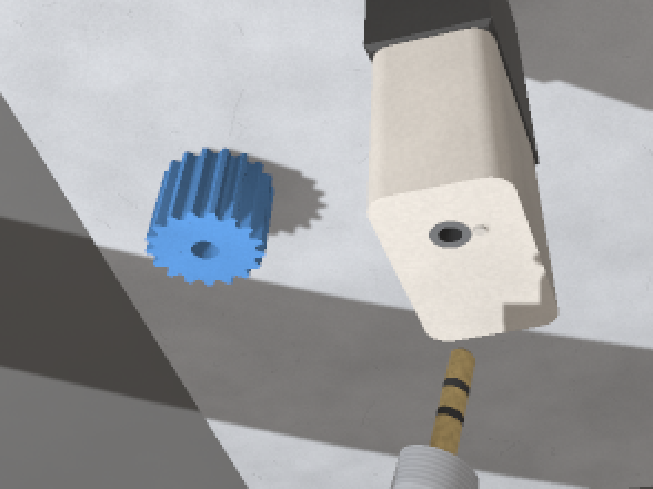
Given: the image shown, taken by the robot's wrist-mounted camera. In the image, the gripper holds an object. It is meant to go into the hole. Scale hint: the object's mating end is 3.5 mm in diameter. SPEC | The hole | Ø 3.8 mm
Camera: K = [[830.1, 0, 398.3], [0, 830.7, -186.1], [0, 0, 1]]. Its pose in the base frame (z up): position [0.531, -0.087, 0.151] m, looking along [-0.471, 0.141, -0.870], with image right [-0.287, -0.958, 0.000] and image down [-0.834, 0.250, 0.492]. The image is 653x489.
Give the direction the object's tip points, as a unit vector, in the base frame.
[-0.10, -0.27, -0.96]

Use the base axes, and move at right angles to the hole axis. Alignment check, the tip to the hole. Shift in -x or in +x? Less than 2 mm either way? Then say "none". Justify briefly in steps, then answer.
Move right ≈ -0.9 mm, along [-0.22, -0.98, 0.00]
Move away from the camera ≈ 0.1 mm, along [-0.98, 0.22, 0.00]
x: -0.9 × -0.22 + 0.1 × -0.98 = 0.1 mm
Answer: none

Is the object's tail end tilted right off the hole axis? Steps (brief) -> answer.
Tip at (463,353)
10 mm back along its center line: (446,434)
If it were straight, that would be at (469,438)
The difference has a component of 22.8 px left
At about 8.01 px/mm, that's 22.8 / 8.01 = 2.8 mm
Its tail end leans asin(2.8 / 10) = 16° that way, so its tip points right
Answer: No

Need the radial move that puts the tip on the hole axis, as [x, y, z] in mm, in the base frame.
[0.1, 0.9, 0.0]

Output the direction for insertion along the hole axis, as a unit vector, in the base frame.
[0.00, 0.00, -1.00]
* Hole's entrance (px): (450,234)
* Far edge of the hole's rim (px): (450,242)
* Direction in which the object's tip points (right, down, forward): [0.29, -0.46, 0.84]
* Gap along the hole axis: 17.4 mm
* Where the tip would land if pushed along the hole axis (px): (456,234)
